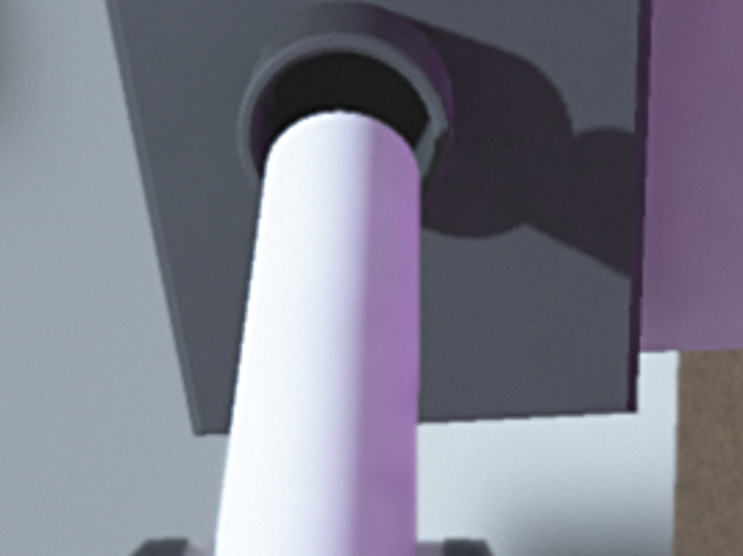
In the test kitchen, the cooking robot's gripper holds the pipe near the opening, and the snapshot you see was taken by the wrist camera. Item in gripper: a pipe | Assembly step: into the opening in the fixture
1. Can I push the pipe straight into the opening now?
Not yet. Swing the pipe's tail end 3° left and 13° to the near side, pivoting on its leading end. Then guide it straight in.
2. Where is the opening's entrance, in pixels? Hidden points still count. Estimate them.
[345, 143]
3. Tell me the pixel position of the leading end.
[343, 179]
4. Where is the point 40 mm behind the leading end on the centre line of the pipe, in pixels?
[322, 486]
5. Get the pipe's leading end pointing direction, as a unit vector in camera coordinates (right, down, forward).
[-0.01, -0.76, 0.65]
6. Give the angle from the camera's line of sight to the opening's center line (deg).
21°
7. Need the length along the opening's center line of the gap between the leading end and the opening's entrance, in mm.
10 mm
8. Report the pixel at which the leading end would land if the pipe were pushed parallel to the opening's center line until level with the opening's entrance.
[348, 143]
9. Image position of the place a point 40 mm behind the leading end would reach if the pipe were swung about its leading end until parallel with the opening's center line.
[311, 391]
